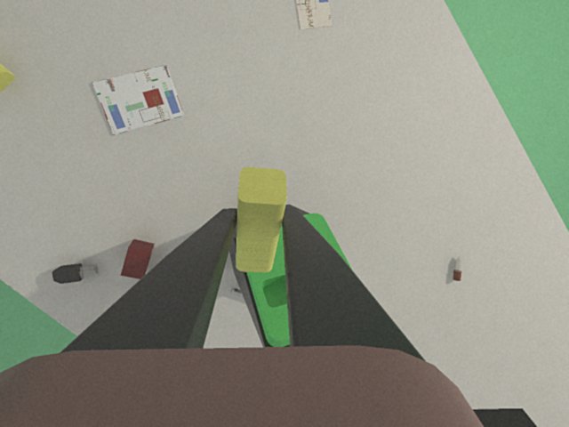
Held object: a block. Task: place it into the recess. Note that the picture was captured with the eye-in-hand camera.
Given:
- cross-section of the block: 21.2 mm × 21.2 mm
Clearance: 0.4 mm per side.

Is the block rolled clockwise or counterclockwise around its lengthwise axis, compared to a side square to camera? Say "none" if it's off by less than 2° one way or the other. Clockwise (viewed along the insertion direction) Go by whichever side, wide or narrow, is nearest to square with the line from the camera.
counterclockwise
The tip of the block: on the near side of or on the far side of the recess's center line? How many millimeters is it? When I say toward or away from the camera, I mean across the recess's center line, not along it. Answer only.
near side, 1.7 mm
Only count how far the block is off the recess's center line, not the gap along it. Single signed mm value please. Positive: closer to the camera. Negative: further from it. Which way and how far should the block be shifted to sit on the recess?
-1.7
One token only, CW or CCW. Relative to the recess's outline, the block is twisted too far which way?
CW
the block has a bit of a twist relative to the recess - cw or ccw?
cw
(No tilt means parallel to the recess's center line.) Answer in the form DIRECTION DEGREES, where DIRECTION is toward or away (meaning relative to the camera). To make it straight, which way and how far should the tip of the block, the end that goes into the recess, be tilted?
toward 4
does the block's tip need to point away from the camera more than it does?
no
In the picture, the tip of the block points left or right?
left
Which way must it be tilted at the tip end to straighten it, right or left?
right
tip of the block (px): [254, 255]
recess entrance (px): [279, 290]
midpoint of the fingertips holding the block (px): [259, 212]
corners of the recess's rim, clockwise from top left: [260, 281], [289, 273], [299, 300], [269, 309]
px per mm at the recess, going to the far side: 1.3
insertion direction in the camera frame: [-0.04, 0.67, 0.74]
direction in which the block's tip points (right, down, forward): [-0.12, 0.61, 0.78]
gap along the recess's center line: 46.1 mm
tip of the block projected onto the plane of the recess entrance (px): [255, 292]
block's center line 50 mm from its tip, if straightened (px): [252, 197]
